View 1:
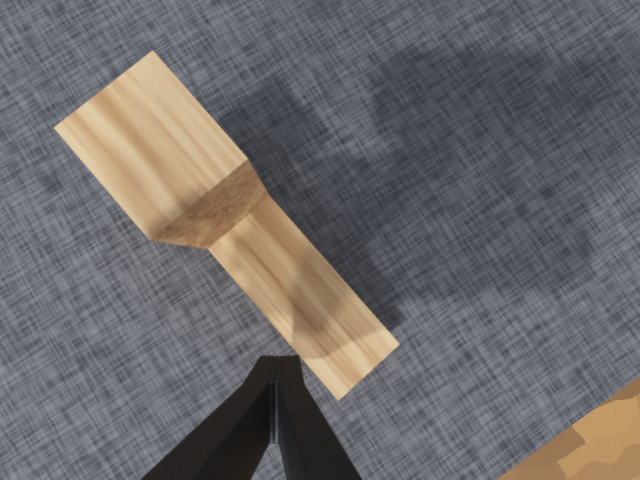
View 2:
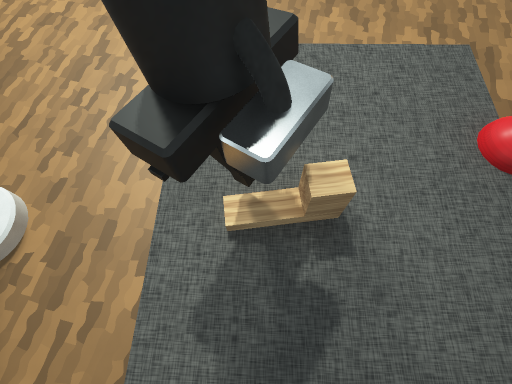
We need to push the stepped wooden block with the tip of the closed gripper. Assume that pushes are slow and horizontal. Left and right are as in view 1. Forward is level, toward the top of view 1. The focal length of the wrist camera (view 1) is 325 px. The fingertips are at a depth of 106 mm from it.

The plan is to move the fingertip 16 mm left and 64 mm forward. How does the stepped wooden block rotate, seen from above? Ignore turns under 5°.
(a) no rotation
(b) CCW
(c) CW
a

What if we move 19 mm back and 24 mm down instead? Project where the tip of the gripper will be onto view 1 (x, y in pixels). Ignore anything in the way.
(285, 409)

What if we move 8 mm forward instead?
(280, 358)
